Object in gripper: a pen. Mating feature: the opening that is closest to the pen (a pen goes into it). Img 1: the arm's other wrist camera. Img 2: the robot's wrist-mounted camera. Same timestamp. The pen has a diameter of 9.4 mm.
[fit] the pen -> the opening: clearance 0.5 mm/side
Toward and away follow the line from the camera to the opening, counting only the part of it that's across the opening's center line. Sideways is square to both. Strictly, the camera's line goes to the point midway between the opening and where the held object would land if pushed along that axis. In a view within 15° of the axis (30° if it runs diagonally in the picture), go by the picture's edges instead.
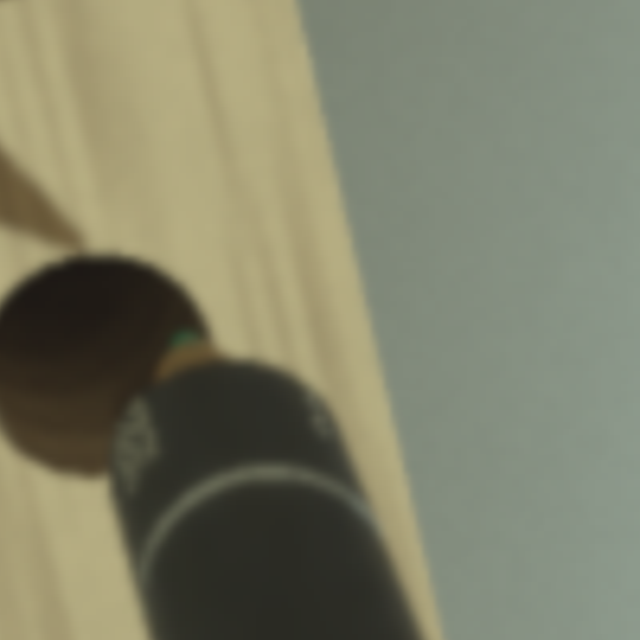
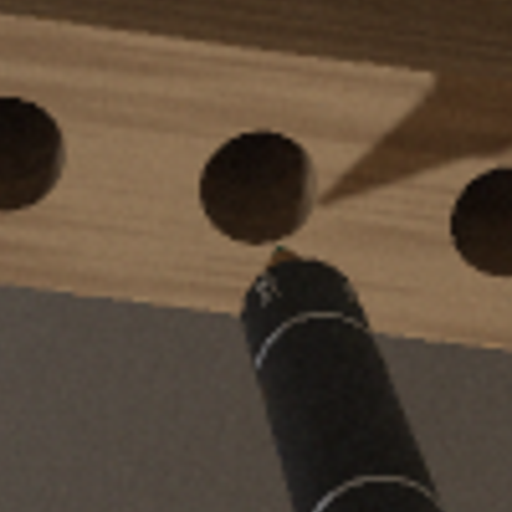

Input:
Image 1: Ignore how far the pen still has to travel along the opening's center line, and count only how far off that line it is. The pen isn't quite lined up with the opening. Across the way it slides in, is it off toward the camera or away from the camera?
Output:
toward

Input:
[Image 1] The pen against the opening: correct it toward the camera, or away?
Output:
away

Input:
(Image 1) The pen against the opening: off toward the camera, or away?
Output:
toward the camera

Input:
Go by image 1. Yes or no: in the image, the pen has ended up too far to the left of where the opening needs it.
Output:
No
